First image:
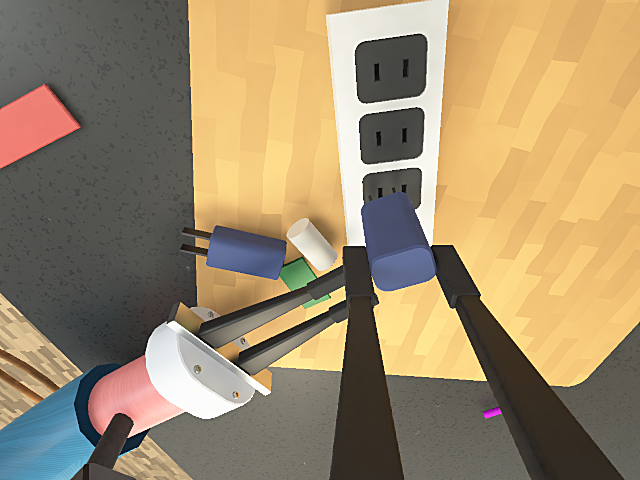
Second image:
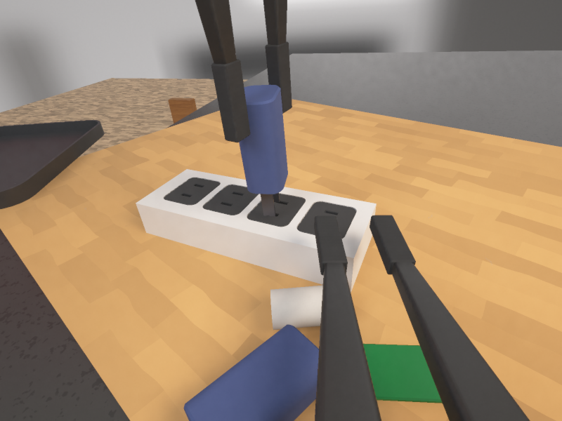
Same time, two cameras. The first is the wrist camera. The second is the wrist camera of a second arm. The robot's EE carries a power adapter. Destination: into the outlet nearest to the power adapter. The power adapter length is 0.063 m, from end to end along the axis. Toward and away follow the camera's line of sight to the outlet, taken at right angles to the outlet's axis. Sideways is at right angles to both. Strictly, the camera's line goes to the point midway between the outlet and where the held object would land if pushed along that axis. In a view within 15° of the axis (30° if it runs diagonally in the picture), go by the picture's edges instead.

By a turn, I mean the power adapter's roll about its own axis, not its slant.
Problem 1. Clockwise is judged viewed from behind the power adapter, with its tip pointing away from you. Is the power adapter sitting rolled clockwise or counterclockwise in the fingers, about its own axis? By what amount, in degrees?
Counterclockwise, 21.3°
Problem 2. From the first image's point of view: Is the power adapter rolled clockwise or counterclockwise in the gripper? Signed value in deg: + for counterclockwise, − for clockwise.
21.3
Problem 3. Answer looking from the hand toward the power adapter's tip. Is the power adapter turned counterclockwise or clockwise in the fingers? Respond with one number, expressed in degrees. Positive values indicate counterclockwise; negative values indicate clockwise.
21.3
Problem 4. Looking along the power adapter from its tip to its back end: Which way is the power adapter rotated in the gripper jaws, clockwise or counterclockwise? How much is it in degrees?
Clockwise, 21.3°
